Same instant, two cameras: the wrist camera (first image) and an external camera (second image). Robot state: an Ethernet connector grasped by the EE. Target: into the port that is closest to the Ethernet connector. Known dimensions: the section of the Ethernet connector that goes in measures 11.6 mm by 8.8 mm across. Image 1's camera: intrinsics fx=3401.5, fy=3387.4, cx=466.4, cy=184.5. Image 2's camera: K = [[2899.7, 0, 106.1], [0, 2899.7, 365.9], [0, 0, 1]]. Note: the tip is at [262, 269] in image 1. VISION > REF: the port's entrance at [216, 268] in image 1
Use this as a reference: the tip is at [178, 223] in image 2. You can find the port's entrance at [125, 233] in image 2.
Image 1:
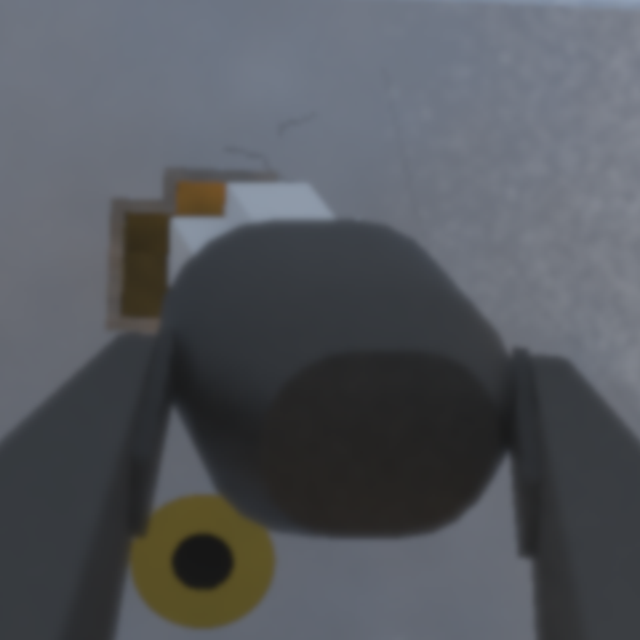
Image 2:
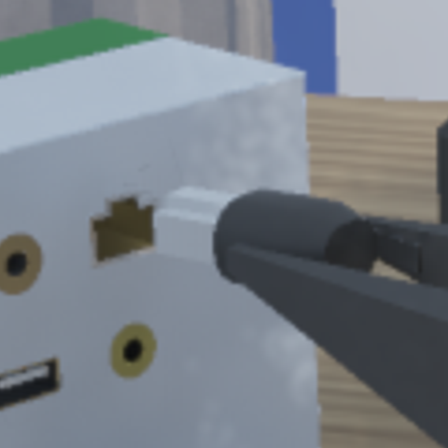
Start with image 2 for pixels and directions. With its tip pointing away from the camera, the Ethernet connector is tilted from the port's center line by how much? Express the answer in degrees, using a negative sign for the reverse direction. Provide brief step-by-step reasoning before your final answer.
If it were straight, the Ethernet connector would be seen about 40° from end-on
It's seen about 47° from end-on
Its back end leans 47 - 40 = 7° away from the camera, so its tip points toward the camera
Answer: -7
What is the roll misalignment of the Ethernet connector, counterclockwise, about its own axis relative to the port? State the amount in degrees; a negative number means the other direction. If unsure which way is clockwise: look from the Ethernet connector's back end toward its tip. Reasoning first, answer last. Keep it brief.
Across its tip, its midline runs from [176, 197] to [180, 250]
Matched to the port, that would run from [176, 197] to [180, 250]
So it's rolled about 0°
Answer: 0
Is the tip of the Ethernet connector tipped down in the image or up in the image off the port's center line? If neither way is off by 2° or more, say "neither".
down
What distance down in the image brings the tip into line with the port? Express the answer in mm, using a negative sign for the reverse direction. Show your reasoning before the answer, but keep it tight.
Tip at [178, 223], port at [125, 233]
Gap along the axis ≈ 11.0 mm
Pushed straight in, it lands at [137, 209]
Its miss has a component of 26.2 px up in the image
Scale that way ≈ 6.17 px/mm
Offset = 26.2 / 6.17 = 4.2 mm
Answer: 4.2
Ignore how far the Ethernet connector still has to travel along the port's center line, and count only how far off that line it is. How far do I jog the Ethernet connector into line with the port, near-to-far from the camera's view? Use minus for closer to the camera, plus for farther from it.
-0.8 mm
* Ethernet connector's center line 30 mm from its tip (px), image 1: [357, 410]
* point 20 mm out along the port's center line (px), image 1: [215, 365]
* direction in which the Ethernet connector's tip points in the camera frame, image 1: [-0.22, -0.23, 0.95]
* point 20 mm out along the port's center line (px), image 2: [200, 259]
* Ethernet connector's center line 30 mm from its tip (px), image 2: [320, 248]
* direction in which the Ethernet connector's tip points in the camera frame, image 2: [-0.70, -0.16, 0.69]
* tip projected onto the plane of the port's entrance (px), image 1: [261, 220]
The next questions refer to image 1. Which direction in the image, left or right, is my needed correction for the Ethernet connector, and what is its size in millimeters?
Left, 2.9 mm
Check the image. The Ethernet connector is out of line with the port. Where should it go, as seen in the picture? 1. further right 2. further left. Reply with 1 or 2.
2
